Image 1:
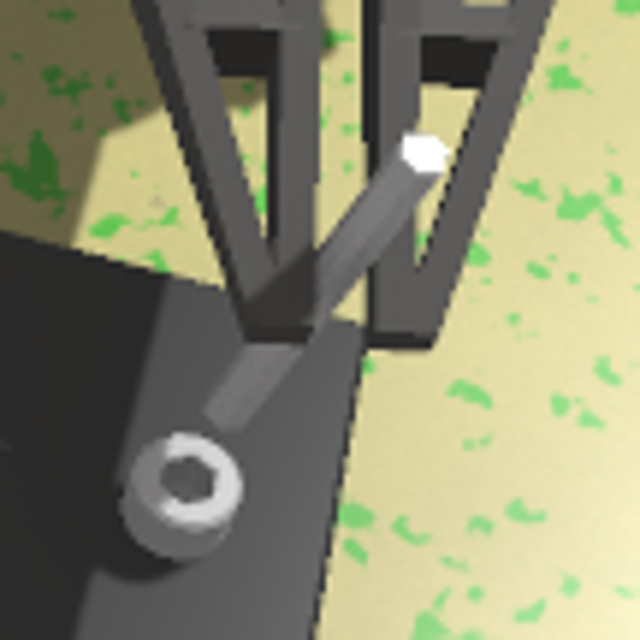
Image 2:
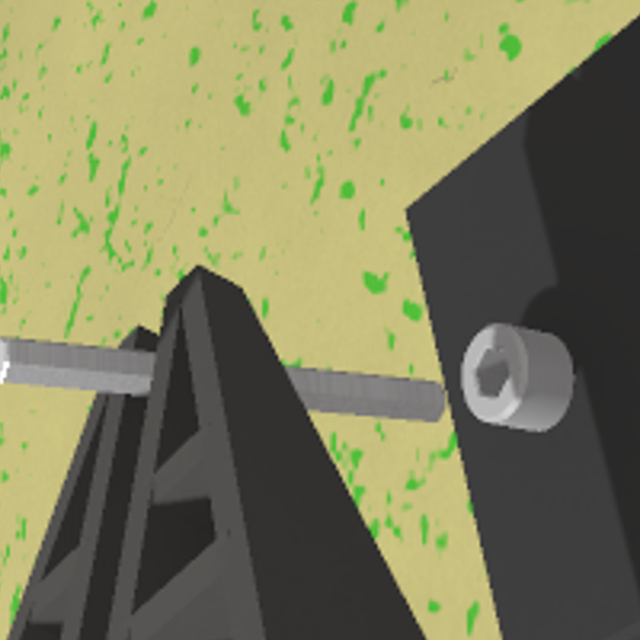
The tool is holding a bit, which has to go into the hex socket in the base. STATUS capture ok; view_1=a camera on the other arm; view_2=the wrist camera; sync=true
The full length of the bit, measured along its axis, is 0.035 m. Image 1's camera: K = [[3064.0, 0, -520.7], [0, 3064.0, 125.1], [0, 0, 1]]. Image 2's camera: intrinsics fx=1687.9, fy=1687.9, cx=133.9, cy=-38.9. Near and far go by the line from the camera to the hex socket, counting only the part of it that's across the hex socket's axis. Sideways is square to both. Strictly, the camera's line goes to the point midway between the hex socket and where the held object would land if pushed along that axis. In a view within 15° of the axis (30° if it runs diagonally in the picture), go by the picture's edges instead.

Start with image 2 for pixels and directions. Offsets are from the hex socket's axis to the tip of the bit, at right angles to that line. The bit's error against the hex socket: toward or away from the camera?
Toward
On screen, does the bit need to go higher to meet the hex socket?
Yes
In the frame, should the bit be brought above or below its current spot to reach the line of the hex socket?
Above
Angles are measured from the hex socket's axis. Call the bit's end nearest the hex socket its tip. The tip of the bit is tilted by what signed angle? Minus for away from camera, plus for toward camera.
+7°
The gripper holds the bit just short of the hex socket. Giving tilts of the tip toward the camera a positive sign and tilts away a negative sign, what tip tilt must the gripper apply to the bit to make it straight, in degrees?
-7°
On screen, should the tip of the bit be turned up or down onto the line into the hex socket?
down
